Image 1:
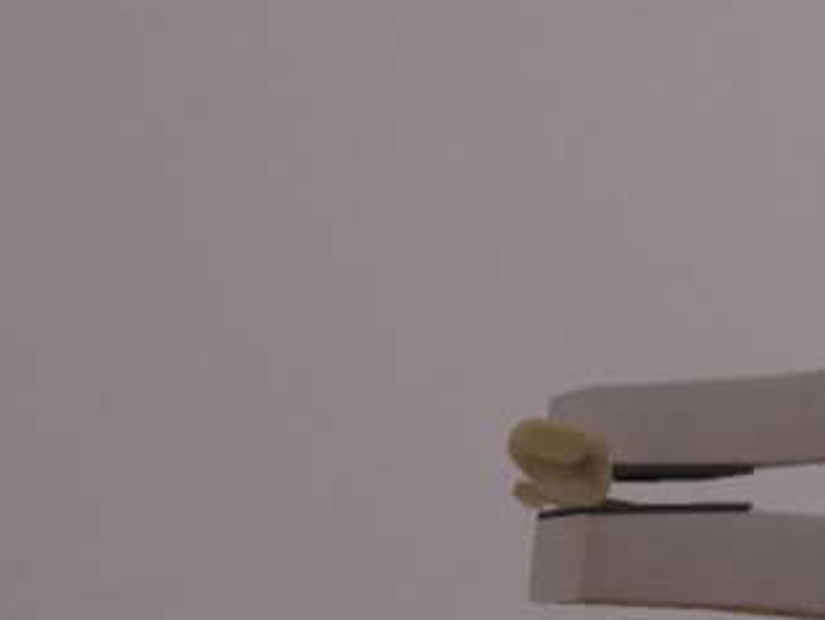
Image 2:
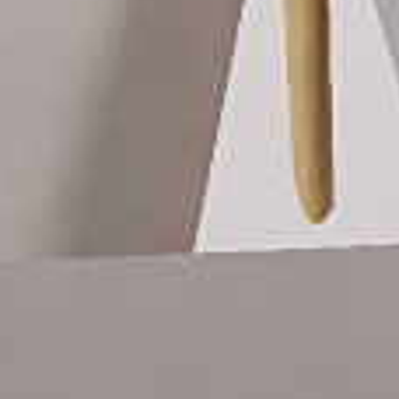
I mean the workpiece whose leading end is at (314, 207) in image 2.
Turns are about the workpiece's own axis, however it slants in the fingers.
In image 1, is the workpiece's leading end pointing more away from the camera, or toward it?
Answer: toward
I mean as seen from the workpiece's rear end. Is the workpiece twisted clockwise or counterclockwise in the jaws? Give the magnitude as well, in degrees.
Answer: counterclockwise, 12 deg
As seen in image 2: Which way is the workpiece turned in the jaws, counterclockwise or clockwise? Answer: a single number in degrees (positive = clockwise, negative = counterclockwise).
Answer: -12
